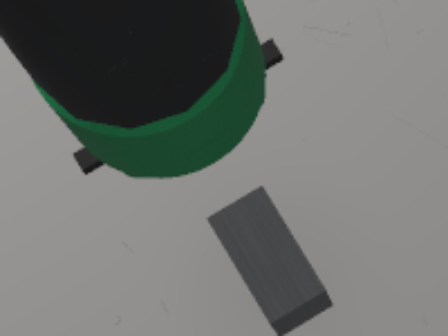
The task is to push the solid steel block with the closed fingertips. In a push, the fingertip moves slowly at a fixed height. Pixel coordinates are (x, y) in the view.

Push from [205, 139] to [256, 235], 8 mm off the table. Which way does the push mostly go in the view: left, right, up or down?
down

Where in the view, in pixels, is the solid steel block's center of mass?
[271, 262]

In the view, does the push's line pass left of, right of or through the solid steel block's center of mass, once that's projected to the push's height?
Through it

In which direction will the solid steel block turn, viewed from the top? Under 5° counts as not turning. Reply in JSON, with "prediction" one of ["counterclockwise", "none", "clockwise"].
{"prediction": "none"}
